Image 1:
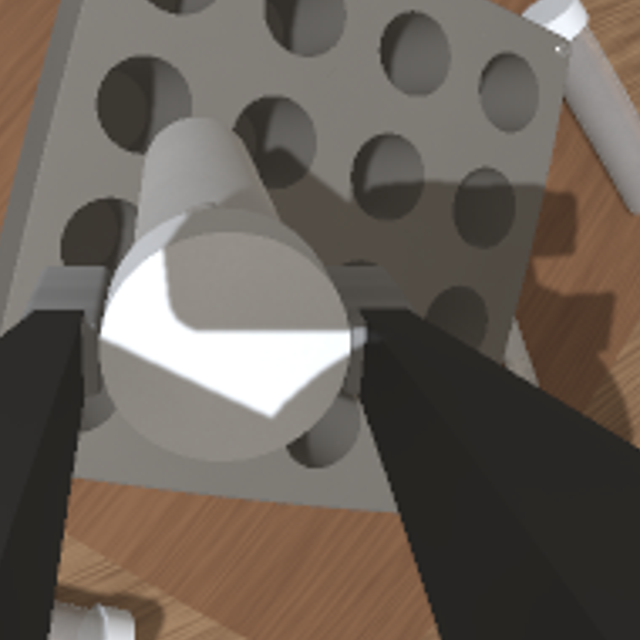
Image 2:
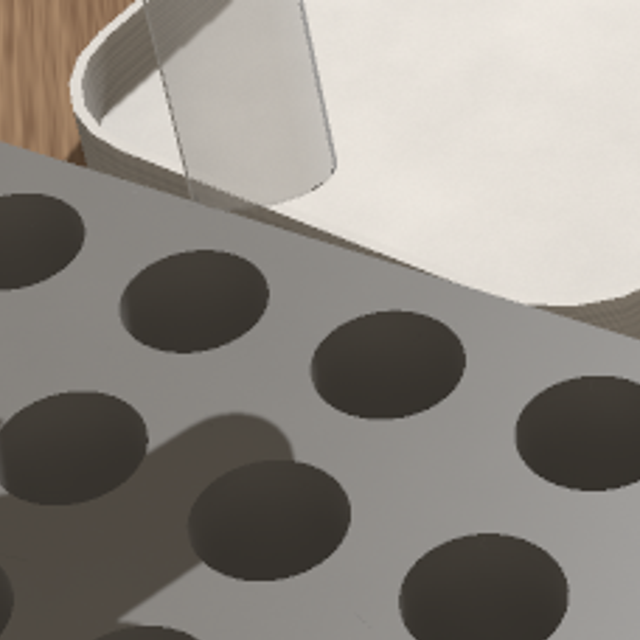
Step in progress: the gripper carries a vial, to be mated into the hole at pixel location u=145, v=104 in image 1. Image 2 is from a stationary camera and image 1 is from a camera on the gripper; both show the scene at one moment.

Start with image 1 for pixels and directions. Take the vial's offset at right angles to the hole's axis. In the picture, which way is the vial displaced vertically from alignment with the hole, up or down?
Down
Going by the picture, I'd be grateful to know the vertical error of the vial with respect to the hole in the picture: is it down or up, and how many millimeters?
Down, 16 mm
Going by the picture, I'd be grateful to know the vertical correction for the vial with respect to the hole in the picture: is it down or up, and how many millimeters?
Up, 16 mm
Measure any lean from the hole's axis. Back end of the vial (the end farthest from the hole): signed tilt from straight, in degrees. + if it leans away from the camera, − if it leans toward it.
-18°
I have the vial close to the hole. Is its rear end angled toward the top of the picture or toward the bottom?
Bottom
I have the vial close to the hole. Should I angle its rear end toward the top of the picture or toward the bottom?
Top
